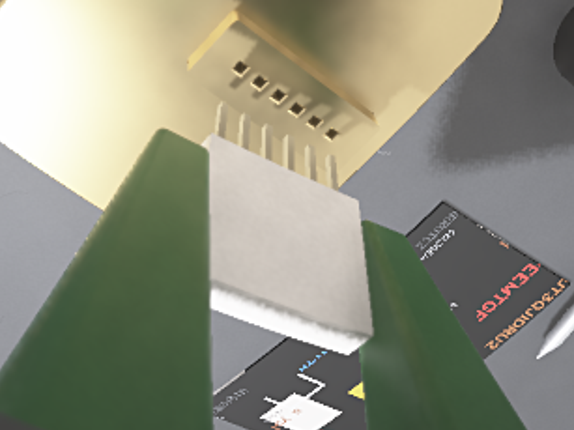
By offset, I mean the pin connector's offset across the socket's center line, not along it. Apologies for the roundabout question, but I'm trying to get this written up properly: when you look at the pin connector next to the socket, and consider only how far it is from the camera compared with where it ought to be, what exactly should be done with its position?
Move it closer to the camera
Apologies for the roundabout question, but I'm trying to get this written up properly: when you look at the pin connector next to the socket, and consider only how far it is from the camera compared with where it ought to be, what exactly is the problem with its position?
It's too far from the camera
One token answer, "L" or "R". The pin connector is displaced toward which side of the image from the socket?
L
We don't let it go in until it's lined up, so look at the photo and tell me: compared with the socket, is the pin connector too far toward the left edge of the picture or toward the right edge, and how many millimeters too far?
Toward the left edge, 2.4 mm
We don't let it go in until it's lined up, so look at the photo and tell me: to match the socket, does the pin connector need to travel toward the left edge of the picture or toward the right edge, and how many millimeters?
Toward the right edge, 2.4 mm
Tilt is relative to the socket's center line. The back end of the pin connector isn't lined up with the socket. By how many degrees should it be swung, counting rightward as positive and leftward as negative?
+9°
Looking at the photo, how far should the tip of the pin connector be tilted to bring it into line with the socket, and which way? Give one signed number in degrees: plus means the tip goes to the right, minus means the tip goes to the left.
-9°
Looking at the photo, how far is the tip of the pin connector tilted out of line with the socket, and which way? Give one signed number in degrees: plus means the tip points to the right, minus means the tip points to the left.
9°
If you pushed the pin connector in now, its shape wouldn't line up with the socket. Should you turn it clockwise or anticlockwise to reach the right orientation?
Turn it clockwise.
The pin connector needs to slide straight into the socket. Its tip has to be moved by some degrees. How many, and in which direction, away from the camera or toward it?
7 degrees, away from the camera.
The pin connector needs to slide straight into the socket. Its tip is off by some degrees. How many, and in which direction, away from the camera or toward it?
7 degrees, toward the camera.
